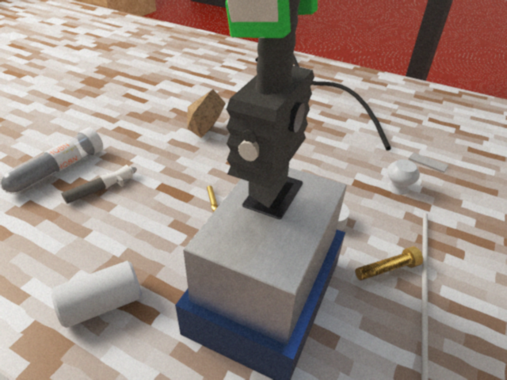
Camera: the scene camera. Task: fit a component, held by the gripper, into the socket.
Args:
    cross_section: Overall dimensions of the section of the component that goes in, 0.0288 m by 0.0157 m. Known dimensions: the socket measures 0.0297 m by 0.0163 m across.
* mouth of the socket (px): [273, 192]
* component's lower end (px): [266, 190]
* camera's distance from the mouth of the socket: 24.8 cm
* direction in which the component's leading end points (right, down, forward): [-0.03, 0.76, 0.65]
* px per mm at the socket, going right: 1.6
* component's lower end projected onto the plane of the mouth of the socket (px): [265, 199]
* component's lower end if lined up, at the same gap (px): [274, 183]

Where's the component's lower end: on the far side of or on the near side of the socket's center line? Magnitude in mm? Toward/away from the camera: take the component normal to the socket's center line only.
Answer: near side, 7.1 mm

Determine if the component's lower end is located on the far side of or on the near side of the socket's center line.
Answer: near side
